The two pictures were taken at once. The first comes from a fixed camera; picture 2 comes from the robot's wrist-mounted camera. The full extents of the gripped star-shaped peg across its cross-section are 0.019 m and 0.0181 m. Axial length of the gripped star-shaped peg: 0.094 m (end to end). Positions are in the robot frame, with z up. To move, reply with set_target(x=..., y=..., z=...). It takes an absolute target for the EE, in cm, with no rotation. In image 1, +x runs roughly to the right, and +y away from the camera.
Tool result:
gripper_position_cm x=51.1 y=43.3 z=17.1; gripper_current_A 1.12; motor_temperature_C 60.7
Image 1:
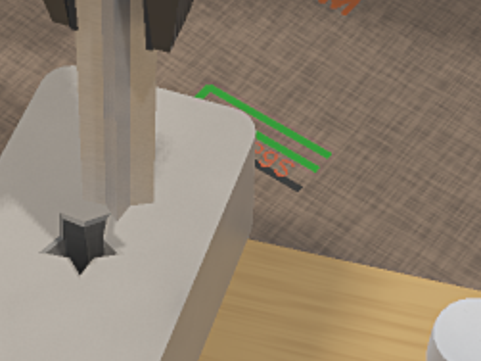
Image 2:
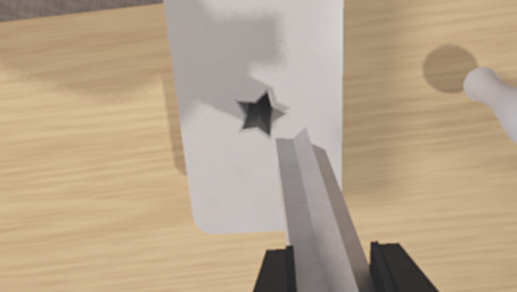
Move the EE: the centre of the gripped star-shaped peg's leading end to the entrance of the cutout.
set_target(x=49.9, y=44.0, z=13.8)
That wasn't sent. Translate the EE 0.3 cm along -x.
set_target(x=50.8, y=43.3, z=17.1)
